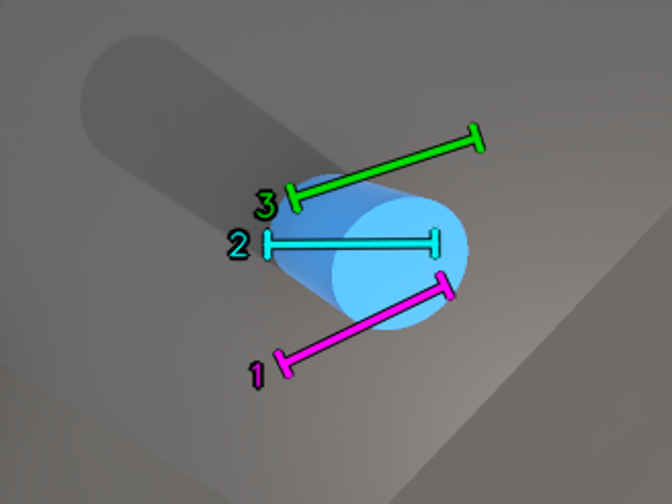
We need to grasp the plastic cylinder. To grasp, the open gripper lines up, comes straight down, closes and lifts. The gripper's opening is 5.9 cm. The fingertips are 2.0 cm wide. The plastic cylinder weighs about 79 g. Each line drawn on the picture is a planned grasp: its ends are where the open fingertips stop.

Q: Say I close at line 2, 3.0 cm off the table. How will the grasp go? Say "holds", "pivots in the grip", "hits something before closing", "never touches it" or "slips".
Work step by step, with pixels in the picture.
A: Open fingertips: [267, 244] and [435, 243]
Way in: clear.
The fingers overlap it by 3.4 cm from their tips.
Width at the pads: 4.1 cm
Once gripped, the pads press on it head-on.
Weight: about 79 g
Center of mass: [357, 245], 0.0 cm horizontally from the middle of where it's gripped
The pads can hold that.
Answer: holds
